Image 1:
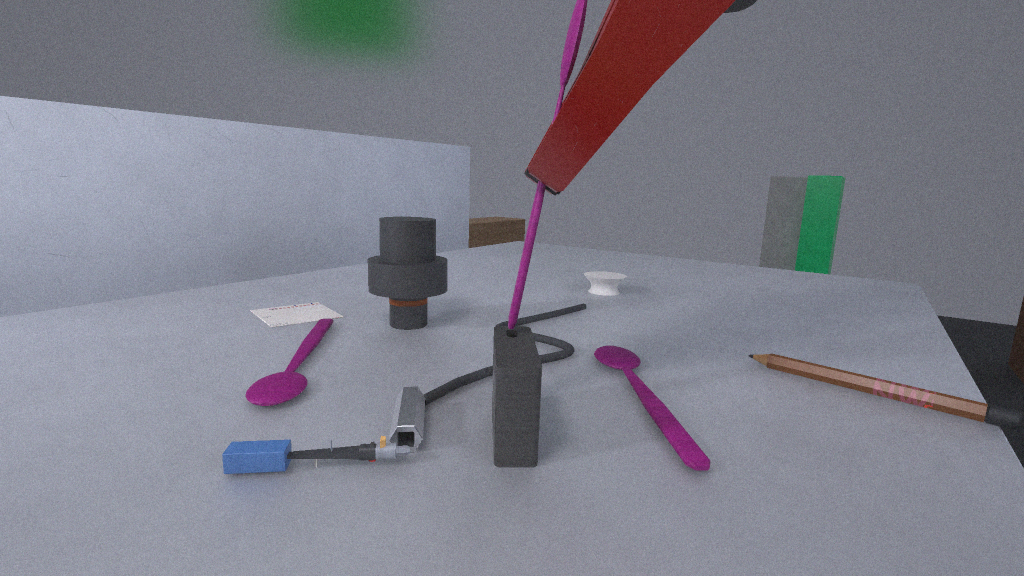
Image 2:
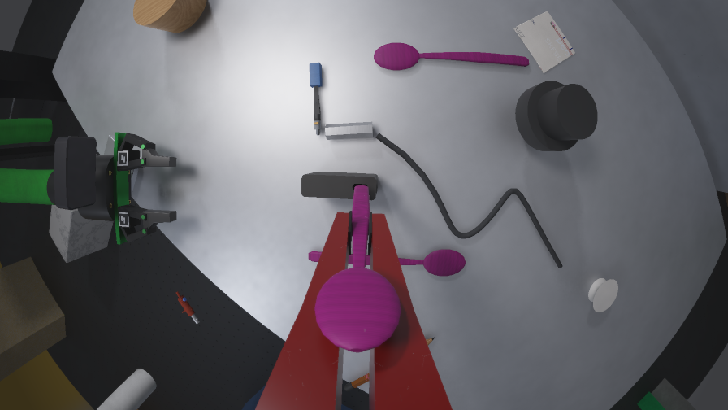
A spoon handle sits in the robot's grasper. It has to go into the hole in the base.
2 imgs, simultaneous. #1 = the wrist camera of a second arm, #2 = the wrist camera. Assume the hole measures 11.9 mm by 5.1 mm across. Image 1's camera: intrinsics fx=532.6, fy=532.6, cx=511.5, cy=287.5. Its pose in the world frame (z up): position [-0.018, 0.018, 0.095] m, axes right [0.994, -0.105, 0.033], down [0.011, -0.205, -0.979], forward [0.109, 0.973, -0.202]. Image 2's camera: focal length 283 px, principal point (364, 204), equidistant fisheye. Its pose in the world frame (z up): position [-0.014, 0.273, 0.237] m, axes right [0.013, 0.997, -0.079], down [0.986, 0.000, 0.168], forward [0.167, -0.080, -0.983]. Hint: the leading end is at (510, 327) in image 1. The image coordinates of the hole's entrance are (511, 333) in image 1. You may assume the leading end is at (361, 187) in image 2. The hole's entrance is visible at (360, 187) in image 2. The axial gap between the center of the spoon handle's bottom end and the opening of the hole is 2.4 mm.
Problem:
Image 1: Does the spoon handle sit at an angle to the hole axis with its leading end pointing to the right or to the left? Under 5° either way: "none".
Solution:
Left
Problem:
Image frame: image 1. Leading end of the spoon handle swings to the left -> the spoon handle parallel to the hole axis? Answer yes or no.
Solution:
No
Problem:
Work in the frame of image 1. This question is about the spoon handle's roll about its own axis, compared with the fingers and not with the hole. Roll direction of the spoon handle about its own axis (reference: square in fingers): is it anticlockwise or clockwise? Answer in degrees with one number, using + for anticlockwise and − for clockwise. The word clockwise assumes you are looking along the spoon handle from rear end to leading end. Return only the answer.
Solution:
0
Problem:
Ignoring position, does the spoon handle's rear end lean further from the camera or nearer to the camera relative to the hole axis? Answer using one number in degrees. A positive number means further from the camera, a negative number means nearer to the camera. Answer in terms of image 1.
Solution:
5
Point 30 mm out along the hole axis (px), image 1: (514, 269)
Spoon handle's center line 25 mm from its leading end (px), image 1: (522, 275)
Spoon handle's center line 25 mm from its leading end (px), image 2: (361, 197)
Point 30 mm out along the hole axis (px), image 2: (355, 192)
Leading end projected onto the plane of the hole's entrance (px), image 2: (361, 186)
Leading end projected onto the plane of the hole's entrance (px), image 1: (510, 332)
